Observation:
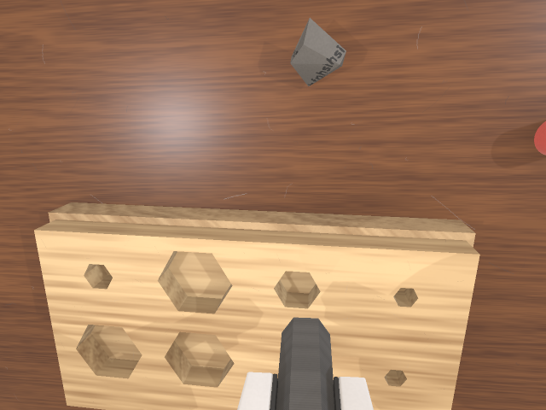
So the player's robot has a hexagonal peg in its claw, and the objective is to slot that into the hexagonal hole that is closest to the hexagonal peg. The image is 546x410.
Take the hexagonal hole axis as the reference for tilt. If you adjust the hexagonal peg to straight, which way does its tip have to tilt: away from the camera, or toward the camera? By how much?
Away from the camera, 10 degrees
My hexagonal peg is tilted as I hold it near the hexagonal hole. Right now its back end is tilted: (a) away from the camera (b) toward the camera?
a
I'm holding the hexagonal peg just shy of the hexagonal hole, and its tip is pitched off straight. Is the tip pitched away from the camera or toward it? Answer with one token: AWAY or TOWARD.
TOWARD
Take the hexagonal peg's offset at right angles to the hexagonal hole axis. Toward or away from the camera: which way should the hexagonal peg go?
Toward the camera
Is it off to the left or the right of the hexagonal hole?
right
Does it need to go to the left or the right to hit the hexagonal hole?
left
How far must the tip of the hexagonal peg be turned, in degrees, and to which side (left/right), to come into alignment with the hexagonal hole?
2 degrees, right
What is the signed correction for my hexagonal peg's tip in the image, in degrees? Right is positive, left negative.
2°
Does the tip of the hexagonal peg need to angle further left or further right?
Further right
